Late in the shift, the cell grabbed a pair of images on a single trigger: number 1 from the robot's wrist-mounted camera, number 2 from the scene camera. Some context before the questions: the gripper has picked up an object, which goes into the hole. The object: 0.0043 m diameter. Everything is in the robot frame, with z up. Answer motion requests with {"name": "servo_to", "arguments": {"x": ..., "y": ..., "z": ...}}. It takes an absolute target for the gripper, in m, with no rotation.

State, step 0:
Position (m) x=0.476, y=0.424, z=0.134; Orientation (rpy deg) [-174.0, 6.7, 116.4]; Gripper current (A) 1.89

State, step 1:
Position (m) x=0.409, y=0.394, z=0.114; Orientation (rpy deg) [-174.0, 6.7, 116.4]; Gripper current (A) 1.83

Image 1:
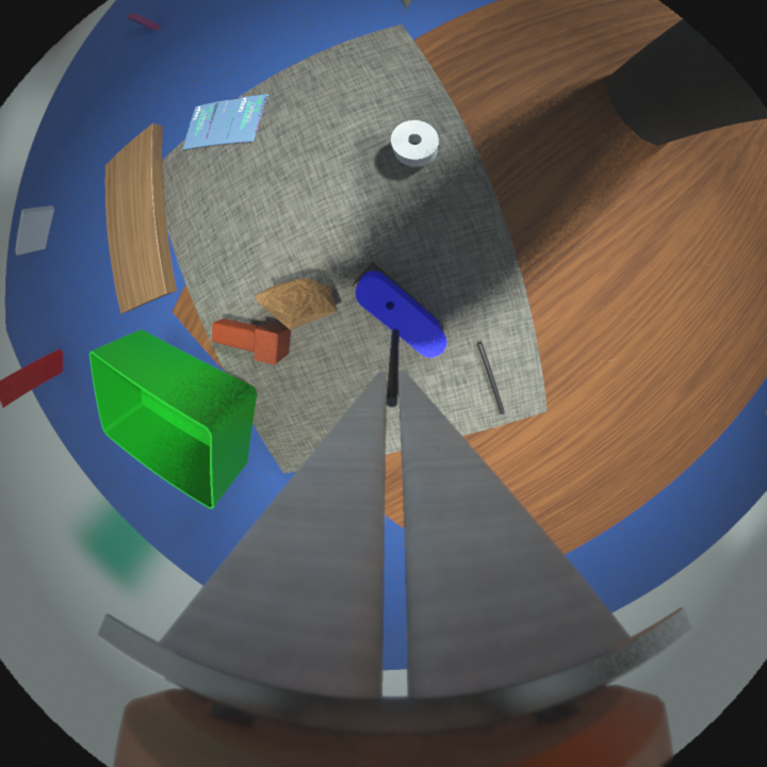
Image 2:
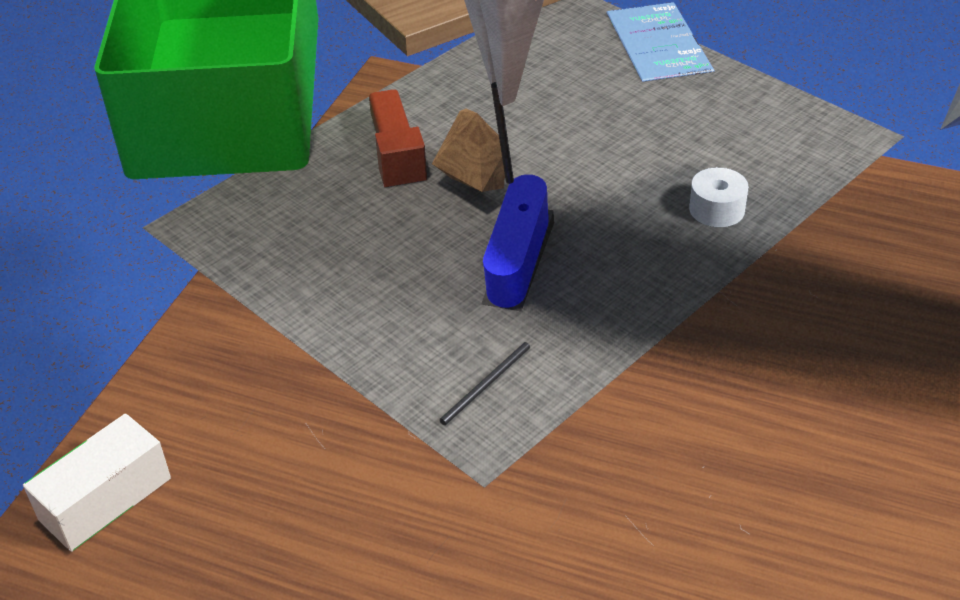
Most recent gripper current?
1.83 A

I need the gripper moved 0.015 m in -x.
{"name": "servo_to", "arguments": {"x": 0.394, "y": 0.394, "z": 0.114}}

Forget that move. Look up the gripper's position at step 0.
x=0.476, y=0.424, z=0.134
